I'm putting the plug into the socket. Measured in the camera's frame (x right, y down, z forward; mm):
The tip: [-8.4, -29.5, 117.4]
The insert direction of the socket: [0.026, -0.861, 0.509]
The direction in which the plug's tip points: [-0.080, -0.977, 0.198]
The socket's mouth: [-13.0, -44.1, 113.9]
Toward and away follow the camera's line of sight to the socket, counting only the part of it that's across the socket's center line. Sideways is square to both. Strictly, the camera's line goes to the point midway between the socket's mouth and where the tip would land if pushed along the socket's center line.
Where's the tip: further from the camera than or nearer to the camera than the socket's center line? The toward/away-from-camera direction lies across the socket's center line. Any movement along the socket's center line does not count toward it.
Further
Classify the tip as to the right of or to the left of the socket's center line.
Right
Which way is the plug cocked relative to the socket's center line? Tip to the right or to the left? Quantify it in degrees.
9 degrees left
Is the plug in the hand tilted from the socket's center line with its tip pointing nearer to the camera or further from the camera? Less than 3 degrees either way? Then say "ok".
Nearer
